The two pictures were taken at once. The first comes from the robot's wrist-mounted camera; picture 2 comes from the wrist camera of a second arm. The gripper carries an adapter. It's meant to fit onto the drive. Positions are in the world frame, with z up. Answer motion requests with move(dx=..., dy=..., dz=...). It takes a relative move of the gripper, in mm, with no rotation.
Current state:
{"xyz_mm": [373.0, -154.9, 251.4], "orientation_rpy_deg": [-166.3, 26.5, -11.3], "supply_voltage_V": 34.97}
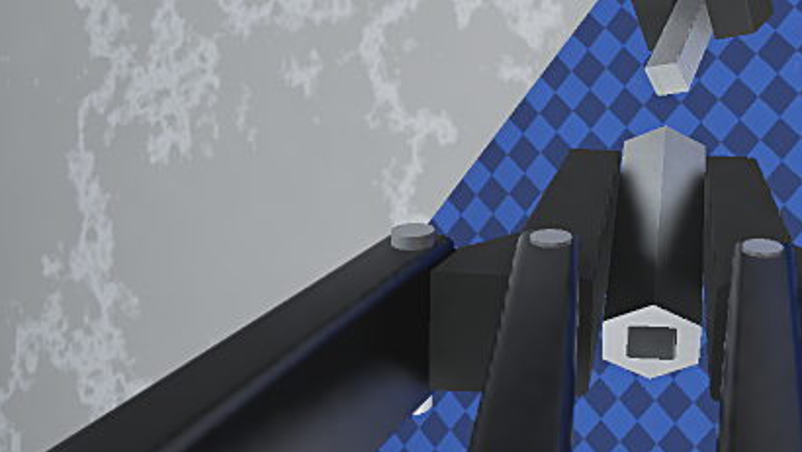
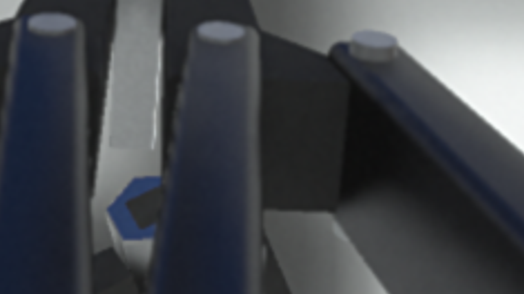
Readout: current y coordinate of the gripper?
-154.9 mm
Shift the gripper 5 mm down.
move(dx=0.0, dy=0.0, dz=-5.0)
